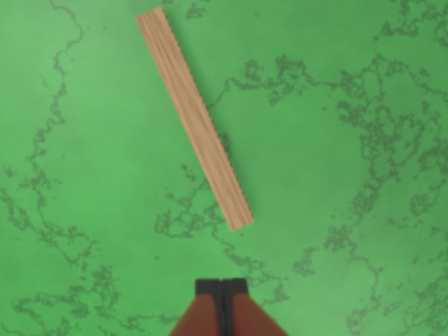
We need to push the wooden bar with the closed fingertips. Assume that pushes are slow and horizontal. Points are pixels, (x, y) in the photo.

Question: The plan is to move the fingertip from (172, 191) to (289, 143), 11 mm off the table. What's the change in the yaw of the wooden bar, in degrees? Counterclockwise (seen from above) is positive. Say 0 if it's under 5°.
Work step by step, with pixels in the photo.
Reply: In the photo, it goes mostly right.
The center of mass is at (198, 123).
The push's line passes below the center of mass.
Pushing right, below the center of mass, turns it counterclockwise.
Answer: 42
